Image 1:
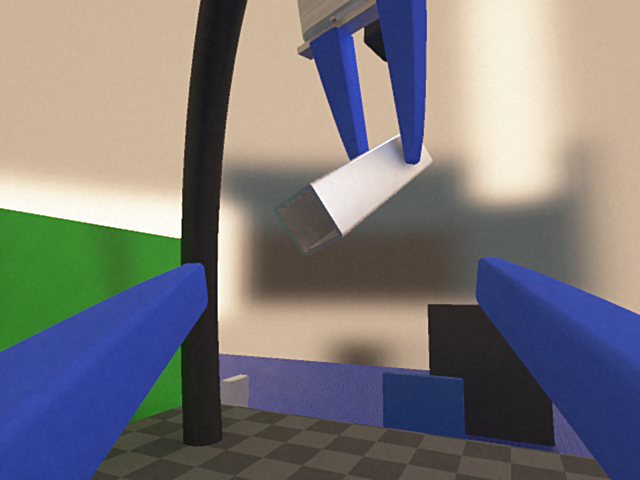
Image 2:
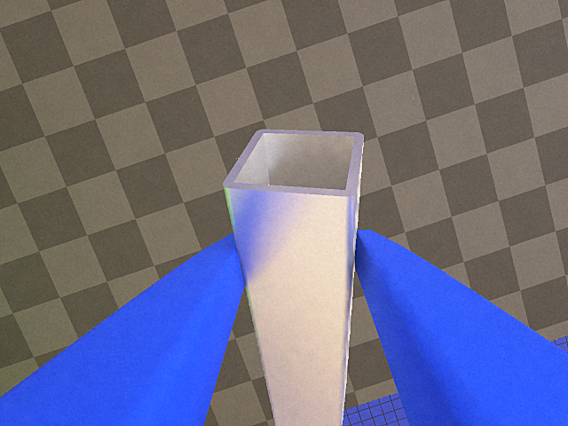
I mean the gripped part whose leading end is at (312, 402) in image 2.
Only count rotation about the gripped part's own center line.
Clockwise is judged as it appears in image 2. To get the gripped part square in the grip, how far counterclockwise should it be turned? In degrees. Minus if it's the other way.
12
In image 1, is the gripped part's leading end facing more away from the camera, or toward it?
toward
